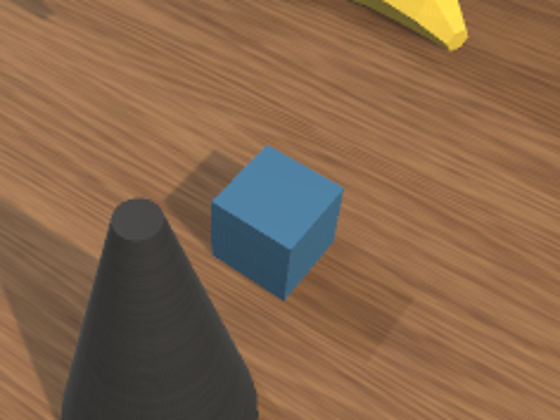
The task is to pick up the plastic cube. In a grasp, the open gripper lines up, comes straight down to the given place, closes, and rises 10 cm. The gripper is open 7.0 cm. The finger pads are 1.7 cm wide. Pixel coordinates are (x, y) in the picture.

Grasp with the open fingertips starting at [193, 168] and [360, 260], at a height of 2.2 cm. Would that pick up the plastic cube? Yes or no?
Yes
